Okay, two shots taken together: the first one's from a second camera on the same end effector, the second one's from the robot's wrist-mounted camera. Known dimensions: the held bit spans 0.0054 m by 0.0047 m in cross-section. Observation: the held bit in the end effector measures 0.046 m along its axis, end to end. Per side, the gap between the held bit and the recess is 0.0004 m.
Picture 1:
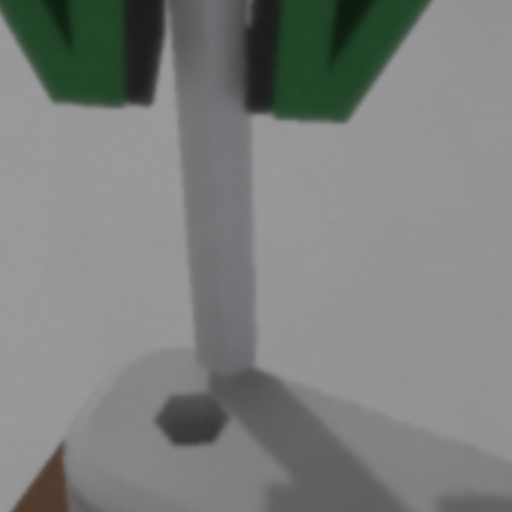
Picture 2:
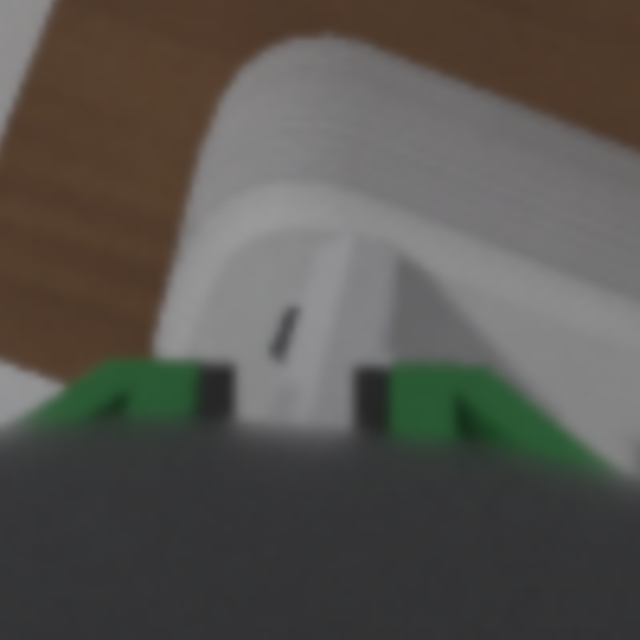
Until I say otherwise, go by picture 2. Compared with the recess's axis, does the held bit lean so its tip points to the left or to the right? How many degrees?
3° right

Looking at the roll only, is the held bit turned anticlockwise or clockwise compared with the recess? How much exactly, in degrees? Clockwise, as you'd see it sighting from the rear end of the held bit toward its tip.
22° anticlockwise

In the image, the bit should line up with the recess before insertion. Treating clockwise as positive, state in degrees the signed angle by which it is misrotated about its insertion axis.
-22°

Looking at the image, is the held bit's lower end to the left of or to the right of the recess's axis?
Right

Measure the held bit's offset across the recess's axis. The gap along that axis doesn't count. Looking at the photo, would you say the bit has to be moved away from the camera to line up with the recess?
Yes

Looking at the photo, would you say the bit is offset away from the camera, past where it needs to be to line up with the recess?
No
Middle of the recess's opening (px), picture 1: [191, 419]
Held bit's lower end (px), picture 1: [227, 355]
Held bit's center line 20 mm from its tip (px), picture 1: [216, 152]
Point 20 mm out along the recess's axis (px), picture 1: [192, 225]
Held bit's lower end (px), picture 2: [357, 270]
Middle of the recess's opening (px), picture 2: [318, 345]
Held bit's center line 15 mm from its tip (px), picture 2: [330, 374]
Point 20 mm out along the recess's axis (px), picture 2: [301, 497]
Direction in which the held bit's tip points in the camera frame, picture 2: [0.09, -0.34, 0.94]
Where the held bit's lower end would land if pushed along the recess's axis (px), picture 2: [358, 260]
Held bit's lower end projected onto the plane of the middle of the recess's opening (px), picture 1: [226, 368]
